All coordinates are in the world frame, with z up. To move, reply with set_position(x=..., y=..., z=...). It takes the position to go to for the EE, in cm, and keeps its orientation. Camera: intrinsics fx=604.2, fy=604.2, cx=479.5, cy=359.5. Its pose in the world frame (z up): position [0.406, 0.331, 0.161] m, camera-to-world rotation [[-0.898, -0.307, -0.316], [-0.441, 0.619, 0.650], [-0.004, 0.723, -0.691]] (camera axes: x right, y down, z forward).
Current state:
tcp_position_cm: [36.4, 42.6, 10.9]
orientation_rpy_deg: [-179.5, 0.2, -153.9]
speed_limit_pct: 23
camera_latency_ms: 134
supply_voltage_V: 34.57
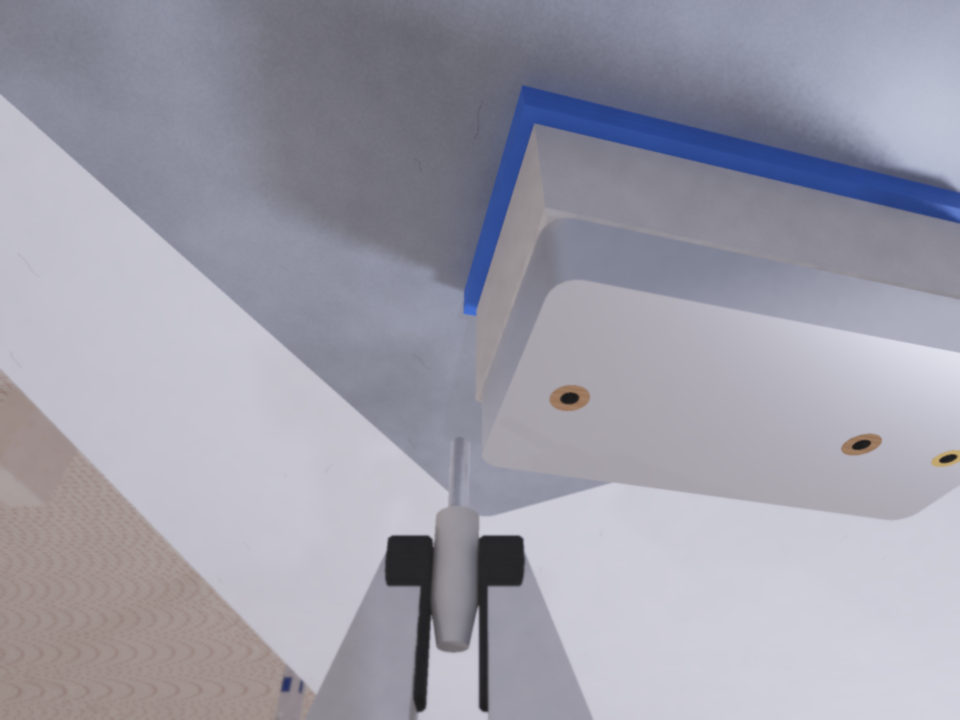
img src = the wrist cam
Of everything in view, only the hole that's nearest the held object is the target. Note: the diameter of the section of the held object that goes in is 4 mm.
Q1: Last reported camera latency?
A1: 134 ms
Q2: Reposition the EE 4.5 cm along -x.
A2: set_position(x=31.9, y=42.6, z=10.9)
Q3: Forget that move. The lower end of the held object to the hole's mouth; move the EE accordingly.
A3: set_position(x=34.2, y=41.6, z=9.6)
